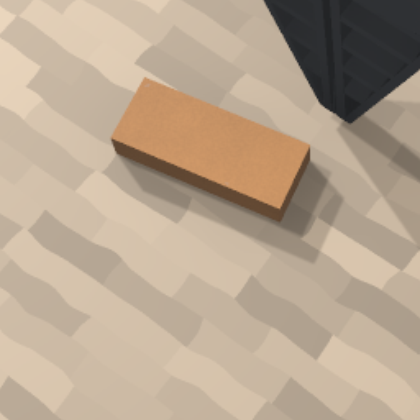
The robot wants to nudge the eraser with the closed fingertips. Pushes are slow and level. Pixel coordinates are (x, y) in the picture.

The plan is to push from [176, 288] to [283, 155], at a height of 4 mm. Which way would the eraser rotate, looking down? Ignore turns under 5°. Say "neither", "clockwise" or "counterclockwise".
counterclockwise
